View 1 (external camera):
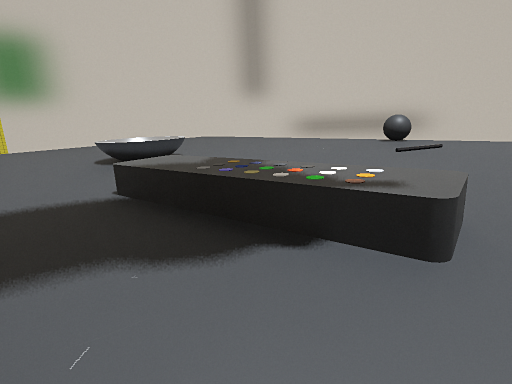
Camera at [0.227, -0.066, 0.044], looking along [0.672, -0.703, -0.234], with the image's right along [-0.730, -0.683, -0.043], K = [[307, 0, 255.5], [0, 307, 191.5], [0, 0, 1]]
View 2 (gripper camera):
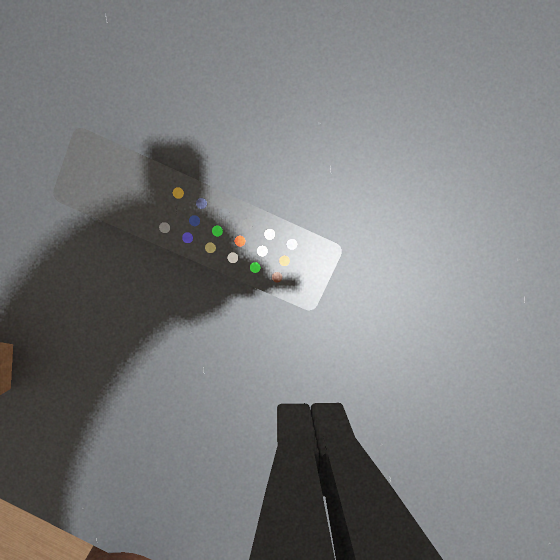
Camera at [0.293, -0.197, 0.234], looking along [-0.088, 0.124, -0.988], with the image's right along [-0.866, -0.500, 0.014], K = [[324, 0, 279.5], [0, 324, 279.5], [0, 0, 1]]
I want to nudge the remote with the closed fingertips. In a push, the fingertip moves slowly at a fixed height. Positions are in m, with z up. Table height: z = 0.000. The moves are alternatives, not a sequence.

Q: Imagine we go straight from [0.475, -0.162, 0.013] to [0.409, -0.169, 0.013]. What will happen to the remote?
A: It slides along with almost no turn.

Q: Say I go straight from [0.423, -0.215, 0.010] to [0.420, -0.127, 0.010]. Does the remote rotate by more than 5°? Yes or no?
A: Yes

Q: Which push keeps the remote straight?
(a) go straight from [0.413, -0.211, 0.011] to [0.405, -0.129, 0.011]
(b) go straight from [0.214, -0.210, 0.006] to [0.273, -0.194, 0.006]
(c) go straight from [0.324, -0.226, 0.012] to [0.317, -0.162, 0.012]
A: (b)

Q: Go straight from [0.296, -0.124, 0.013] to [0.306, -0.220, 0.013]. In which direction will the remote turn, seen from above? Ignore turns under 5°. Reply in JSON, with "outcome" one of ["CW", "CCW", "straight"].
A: {"outcome": "CCW"}

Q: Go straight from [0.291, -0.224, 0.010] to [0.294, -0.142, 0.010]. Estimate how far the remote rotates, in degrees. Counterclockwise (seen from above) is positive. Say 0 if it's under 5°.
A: -39
